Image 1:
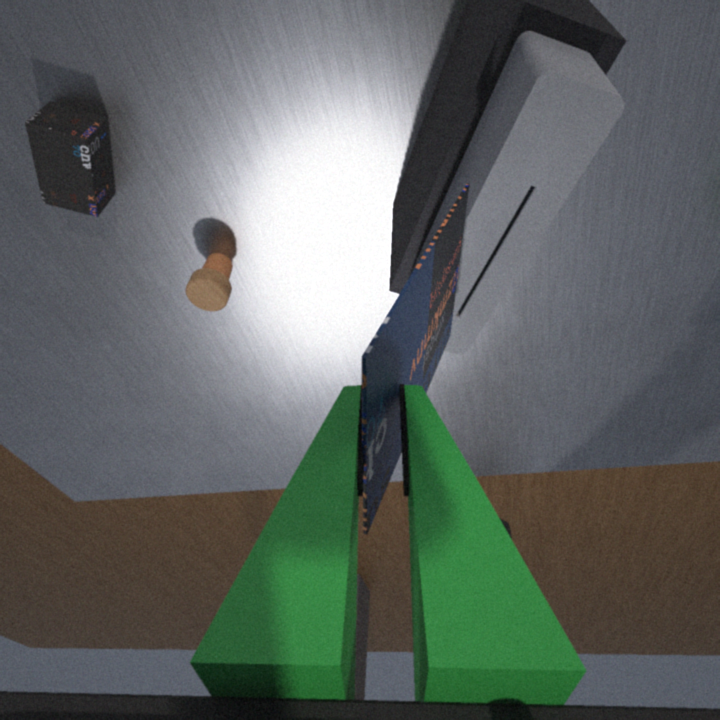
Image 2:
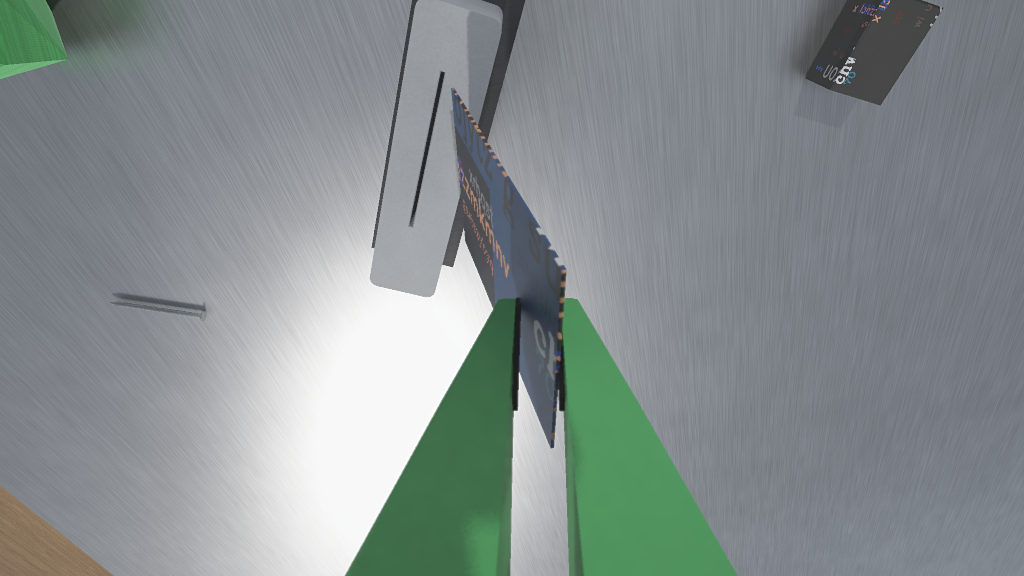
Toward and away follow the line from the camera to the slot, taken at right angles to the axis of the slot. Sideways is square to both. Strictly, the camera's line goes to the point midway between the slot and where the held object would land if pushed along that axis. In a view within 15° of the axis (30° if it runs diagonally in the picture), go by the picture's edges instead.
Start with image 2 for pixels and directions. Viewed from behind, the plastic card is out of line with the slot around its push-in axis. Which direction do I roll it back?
Clockwise
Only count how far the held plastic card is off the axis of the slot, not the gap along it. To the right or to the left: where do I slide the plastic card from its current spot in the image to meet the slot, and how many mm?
To the left, 12 mm
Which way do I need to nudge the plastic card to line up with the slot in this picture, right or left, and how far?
Left, 12 mm
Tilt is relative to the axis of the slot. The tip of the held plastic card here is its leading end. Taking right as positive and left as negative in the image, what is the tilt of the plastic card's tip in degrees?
-18.6°
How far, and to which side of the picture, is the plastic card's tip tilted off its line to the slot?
18.6° to the left
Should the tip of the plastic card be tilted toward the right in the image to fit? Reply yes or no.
yes
